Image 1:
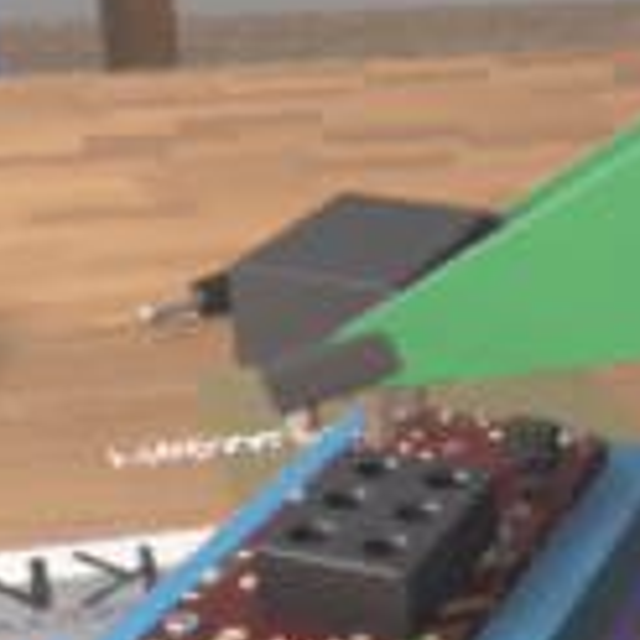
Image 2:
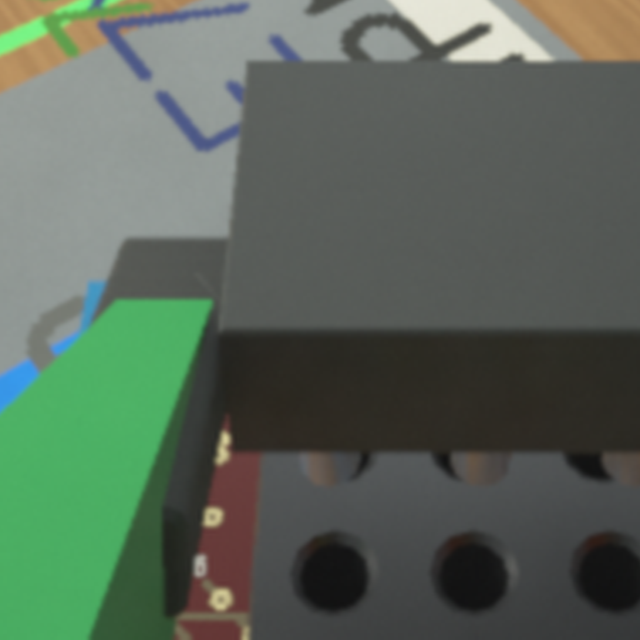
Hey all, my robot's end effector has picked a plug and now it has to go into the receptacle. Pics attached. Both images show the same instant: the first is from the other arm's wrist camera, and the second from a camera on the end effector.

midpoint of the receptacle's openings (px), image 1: (380, 505)
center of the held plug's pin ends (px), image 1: (374, 402)
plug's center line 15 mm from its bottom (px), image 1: (370, 308)
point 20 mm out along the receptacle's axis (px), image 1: (375, 387)
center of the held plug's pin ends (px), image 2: (478, 391)
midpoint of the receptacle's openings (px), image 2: (472, 506)
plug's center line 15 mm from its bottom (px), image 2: (483, 279)
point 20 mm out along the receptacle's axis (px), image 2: (478, 375)
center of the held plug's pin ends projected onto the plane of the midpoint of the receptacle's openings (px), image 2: (473, 504)
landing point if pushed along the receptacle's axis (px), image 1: (379, 504)

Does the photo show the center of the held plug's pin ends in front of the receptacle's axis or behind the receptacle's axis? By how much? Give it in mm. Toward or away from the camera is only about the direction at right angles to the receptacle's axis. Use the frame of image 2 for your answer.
0 mm
